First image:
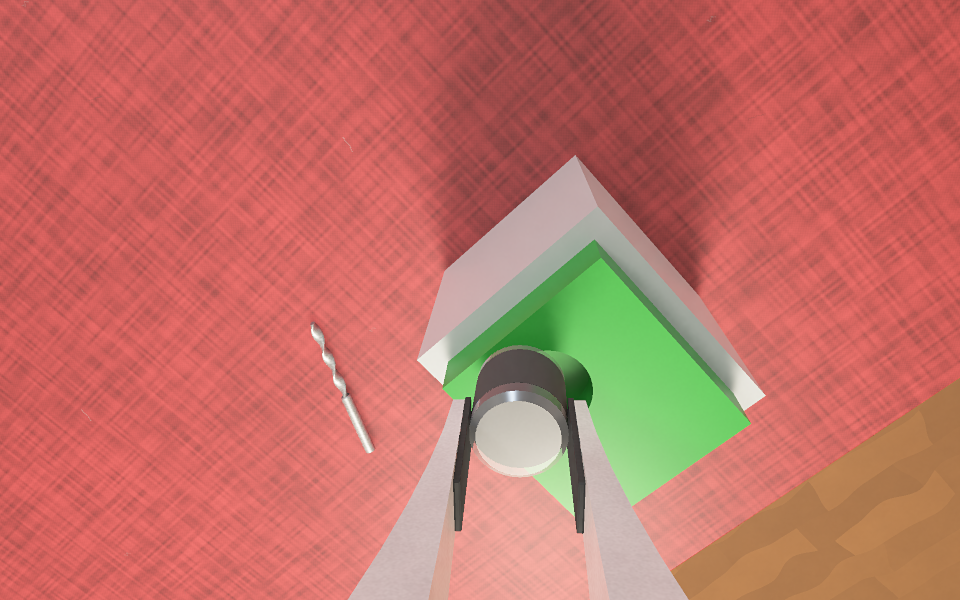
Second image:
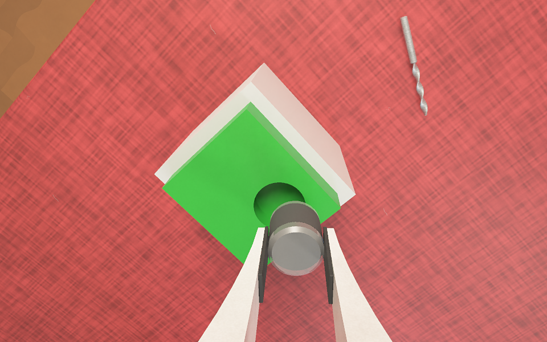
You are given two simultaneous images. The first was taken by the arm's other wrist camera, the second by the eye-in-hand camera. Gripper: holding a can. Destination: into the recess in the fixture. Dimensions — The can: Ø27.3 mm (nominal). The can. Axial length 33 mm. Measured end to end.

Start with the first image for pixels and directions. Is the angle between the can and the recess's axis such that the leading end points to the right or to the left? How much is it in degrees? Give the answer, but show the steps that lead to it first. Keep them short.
Leading end at x=521, y=382
30 mm back along its center line: x=518, y=432
If it were straight, that would be at x=521, y=432
The difference has a component of 2.6 px to the left
At about 3.64 px/mm, that's 2.6 / 3.64 = 0.7 mm
Its back end leans asin(0.7 / 30) = 1° that way, so its leading end points to the right
So: 1 degree right
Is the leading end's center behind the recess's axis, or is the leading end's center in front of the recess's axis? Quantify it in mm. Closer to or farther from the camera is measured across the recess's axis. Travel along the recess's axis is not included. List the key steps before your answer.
The first image: leading end at x=521, y=382, recess at x=547, y=391
The second image: leading end at x=294, y=222, recess at x=279, y=206
Let g be the gap along the axis, d the offset away from the first image's camera, and s the offset to the right in the first image
s ≈ -8.2 mm
In the first image it looks -3.5 mm out along the axis: 0.47 g + 0.88 d + 0.03 s = -3.5
In the second image it looks 7.7 mm out along the axis: 0.43 g - 0.89 d + 0.12 s = 7.7
Solving: g = 6.0 mm, d = -6.9 mm
So: 6.9 mm in front
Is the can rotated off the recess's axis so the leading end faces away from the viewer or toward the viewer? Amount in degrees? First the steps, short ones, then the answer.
If it were straight, the can would be seen about 27° from end-on
It's seen about 28° from end-on
Its back end leans 28 - 27 = 1° away from the viewer, so its leading end points toward the viewer
So: 1 degree toward
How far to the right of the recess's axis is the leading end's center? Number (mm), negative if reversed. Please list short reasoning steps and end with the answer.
Leading end at x=521, y=382, recess at x=547, y=391
Gap along the axis ≈ 6.0 mm
Pushed straight in, it lands at x=521, y=373
Its miss has a component of 25.7 px to the left
Scale that way ≈ 3.11 px/mm
Offset = 25.7 / 3.11 = 8.3 mm
So: -8.3
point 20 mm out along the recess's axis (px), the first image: x=549, y=423
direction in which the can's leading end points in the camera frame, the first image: [0.08, -0.36, 0.93]
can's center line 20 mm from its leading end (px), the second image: x=295, y=240
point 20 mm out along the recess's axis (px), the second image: x=278, y=223
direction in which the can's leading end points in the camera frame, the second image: [0.03, -0.34, 0.94]
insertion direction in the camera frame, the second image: [0.05, -0.35, 0.93]
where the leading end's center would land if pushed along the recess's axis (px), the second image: x=294, y=217
